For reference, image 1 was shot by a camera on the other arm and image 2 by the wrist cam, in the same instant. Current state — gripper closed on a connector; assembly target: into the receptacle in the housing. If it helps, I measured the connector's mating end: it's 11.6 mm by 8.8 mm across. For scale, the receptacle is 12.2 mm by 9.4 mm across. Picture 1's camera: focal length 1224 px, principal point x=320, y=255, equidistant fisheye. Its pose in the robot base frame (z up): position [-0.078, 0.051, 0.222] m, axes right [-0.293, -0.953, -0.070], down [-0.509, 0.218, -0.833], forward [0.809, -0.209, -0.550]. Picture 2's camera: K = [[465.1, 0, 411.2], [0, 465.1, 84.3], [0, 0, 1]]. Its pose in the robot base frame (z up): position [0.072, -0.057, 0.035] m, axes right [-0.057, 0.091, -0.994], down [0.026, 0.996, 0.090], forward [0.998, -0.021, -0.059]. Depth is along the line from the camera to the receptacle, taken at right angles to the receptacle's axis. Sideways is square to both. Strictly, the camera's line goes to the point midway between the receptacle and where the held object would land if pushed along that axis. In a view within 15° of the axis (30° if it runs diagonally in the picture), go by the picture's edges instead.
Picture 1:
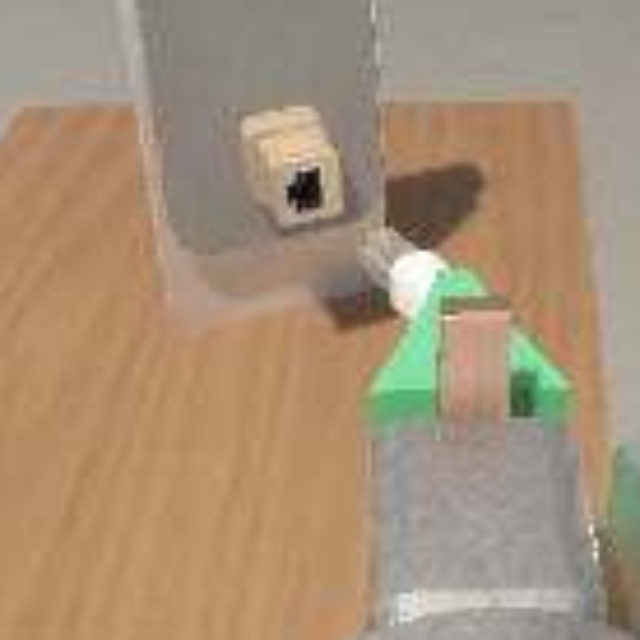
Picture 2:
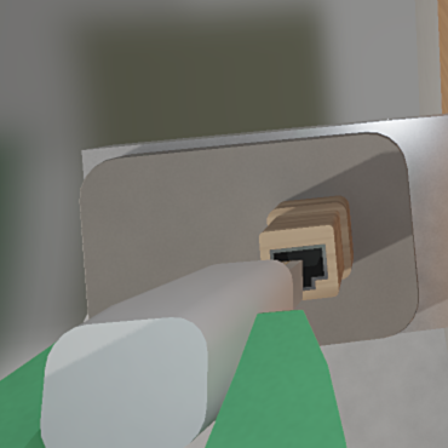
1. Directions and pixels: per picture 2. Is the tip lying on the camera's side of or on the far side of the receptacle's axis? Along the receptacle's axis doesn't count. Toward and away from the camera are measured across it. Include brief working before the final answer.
Picture 2: tip at x=270, y=281, receptacle at x=298, y=264
Picture 1: tip at x=378, y=250, receptacle at x=308, y=190
Let g be the gap along the axis, d the offset away from picture 2's camera, and s the offset to the right in picture 2
s ≈ -3.4 mm
In picture 2 it looks 4.7 mm out along the axis: 0.37 g + 0.93 d + 0.03 s = 4.7
In picture 1 it looks 21.3 mm out along the axis: 0.55 g - 0.7 d + 0.45 s = 21.3
Solving: g = 31.9 mm, d = -7.5 mm
Answer: Camera's side
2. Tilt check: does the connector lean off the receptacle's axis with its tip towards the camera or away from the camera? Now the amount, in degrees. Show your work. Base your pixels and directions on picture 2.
Tip at x=270, y=281
30 mm back along its center line: x=203, y=330
If it were straight, that would be at x=208, y=383
The difference has a component of 41.2 px towards the camera
At about 8.73 px/mm, that's 41.2 / 8.73 = 4.7 mm
Its rear end leans asin(4.7 / 30) = 9° that way, so its tip points away from the camera
Answer: Away, 9°
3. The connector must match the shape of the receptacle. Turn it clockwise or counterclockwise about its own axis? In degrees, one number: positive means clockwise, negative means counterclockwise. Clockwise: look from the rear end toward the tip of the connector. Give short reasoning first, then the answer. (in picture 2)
Across its tip, its midline runs from x=270, y=256 to x=270, y=307
Matched to the receptacle, that would run from x=269, y=256 to x=271, y=307
So it's rolled about 2° clockwise
Answer: -2
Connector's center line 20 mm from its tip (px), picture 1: x=423, y=289
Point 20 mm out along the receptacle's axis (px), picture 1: x=331, y=227
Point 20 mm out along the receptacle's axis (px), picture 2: x=281, y=299
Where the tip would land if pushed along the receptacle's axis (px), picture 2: x=302, y=231
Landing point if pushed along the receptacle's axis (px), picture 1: x=338, y=188
